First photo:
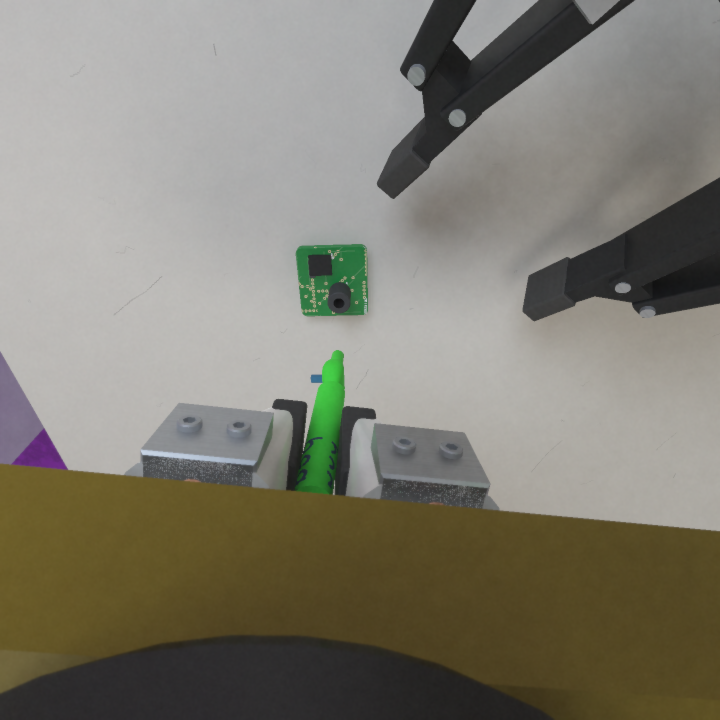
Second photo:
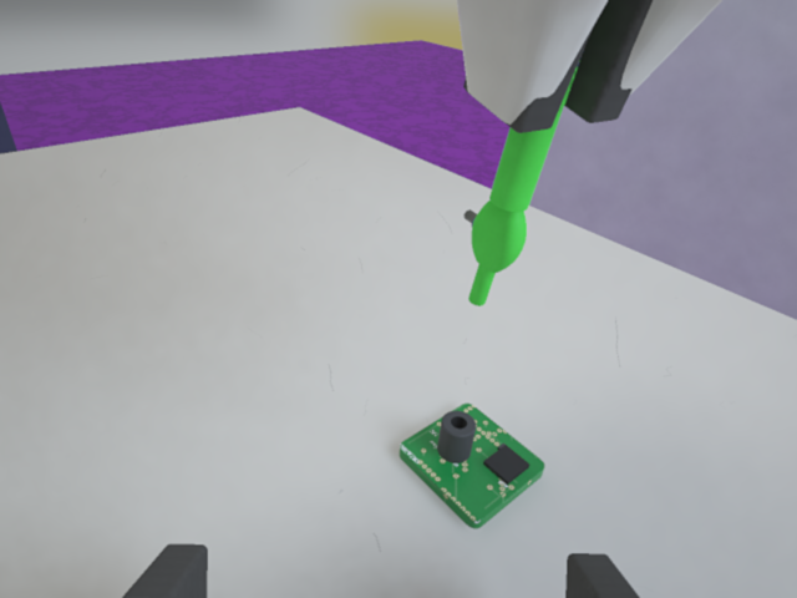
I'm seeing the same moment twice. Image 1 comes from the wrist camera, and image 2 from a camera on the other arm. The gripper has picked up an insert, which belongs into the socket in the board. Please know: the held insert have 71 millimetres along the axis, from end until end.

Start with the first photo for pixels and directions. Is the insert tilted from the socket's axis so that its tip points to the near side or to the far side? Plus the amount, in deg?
Far side, 7°
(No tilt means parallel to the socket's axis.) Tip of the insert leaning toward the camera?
No
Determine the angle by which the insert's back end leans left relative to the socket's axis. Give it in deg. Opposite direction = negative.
2
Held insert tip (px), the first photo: (337, 355)
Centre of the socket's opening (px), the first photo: (338, 303)
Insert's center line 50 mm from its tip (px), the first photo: (322, 440)
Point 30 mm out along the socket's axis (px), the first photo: (335, 337)
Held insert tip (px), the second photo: (476, 300)
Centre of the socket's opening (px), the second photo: (458, 422)
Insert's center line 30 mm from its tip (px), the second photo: (514, 186)
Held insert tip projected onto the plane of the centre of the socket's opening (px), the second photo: (454, 424)
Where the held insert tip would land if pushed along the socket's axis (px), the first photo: (342, 303)
